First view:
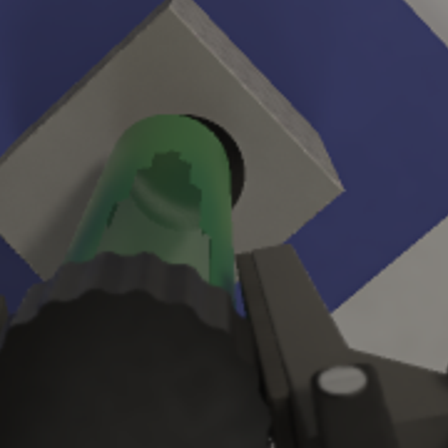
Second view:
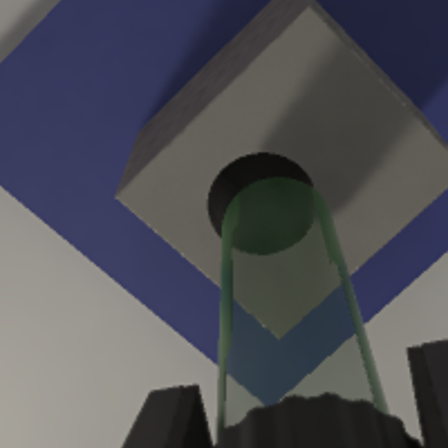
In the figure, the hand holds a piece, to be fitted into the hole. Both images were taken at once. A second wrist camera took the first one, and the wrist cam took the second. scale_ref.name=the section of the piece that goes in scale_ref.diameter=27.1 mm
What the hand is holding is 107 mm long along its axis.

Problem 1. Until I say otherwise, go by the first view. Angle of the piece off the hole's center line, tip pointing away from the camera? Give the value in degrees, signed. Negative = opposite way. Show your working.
Tip at (168, 172)
50 mm back along its center line: (153, 251)
If it were straight, that would be at (153, 251)
The difference has a component of 0.0 px closer to the camera
At about 5.59 px/mm, that's 0.0 / 5.59 = 0.0 mm
Its back end leans asin(0.0 / 50) = 0° that way
So: 0
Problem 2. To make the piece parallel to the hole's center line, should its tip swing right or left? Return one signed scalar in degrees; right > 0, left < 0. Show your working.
Tip at (168, 172)
50 mm back along its center line: (153, 251)
If it were straight, that would be at (153, 251)
The difference has a component of 0.1 px left
At about 5.86 px/mm, that's 0.1 / 5.86 = 0.0 mm
Its back end leans asin(0.0 / 50) = 0° that way
So: 0
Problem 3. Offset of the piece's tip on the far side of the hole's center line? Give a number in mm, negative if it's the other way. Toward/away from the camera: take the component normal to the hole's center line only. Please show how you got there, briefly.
The first view: tip at (168, 172), hole at (185, 173)
The second view: tip at (277, 228), hole at (262, 204)
Let g be the gap along the axis, d the offset away from the first view's camera, and s the offset to the right in the first view
s ≈ -3.7 mm
In the first view it looks 0.3 mm out along the axis: 0.27 g + 0.96 d + 0.03 s = 0.3
In the second view it looks 6.0 mm out along the axis: 0.36 g - 0.91 d - 0.19 s = 6.0
Solving: g = 9.2 mm, d = -2.2 mm
So: -2.2
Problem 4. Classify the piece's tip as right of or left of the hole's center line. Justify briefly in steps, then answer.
Tip at (168, 172), hole at (185, 173)
Gap along the axis ≈ 9.1 mm
Pushed straight in, it lands at (170, 161)
Its miss has a component of 16.0 px left
Scale that way ≈ 4.31 px/mm
Offset = 16.0 / 4.31 = 3.7 mm
So: left
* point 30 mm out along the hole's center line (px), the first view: (180, 213)
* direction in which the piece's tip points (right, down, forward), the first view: [0.09, -0.14, 0.99]
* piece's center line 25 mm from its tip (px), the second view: (283, 272)
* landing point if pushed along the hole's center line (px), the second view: (276, 214)
